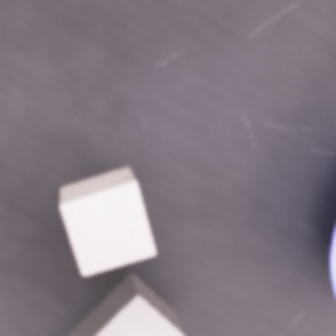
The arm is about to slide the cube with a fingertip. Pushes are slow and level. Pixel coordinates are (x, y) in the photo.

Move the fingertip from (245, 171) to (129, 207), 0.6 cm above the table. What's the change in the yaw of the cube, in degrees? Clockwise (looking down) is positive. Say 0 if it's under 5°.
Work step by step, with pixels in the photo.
In the photo, it goes mostly left.
The center of mass is at (106, 220). Projected to the push's height, it's at (105, 214).
The push's line passes through the center of mass.
Pushing left, through the center of mass, slides it with almost no turn.
Answer: 0
